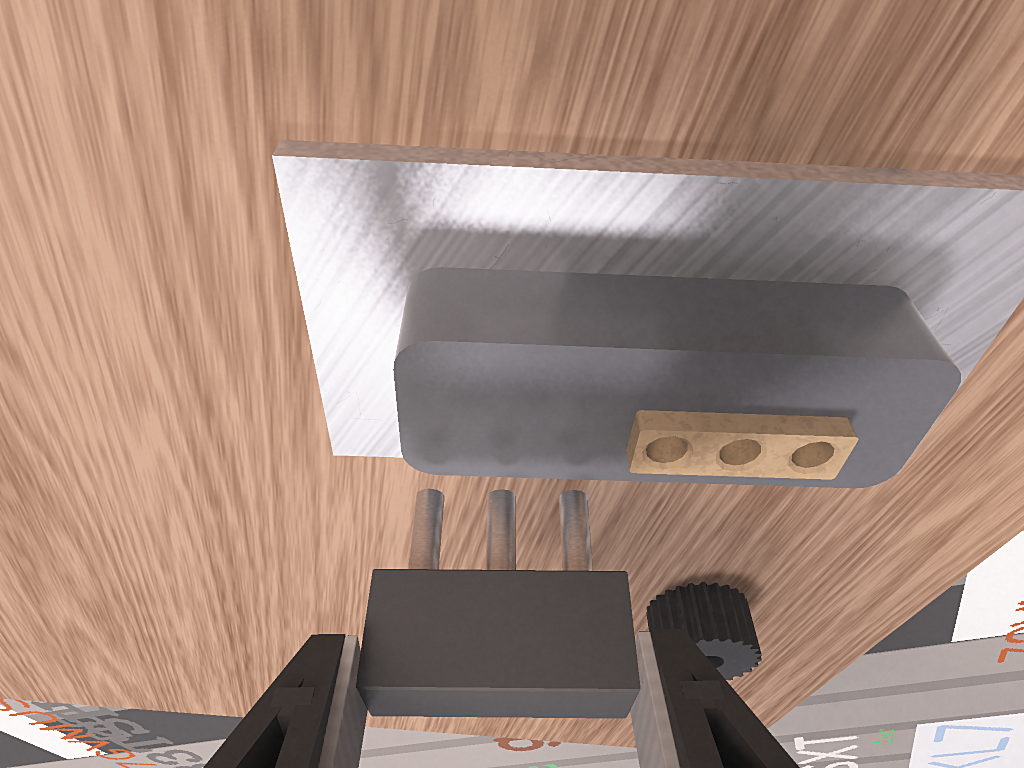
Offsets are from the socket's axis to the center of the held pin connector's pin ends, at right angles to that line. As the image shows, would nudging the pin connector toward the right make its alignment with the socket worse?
No
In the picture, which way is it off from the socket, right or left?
left
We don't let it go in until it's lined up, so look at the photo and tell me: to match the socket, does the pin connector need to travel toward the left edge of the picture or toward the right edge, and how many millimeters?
Toward the right edge, 39.6 mm
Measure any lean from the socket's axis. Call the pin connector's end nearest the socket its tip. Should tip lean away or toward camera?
away
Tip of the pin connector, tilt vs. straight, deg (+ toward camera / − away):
5.3°
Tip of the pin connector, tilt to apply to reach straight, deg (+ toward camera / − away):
-5.3°
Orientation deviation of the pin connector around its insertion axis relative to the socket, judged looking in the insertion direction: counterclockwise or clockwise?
counterclockwise
